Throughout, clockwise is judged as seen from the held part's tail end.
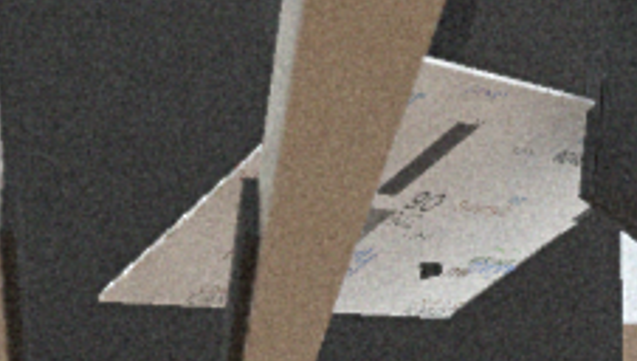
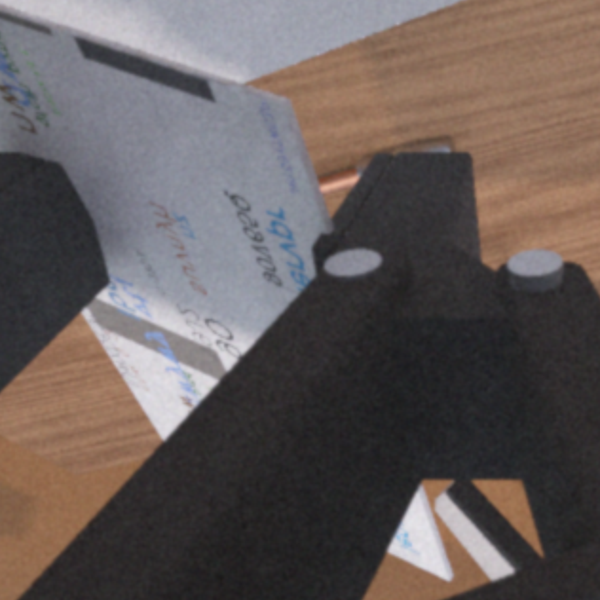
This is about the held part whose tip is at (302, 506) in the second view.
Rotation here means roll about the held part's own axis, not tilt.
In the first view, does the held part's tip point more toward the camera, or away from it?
toward
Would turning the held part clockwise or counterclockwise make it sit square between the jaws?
counterclockwise
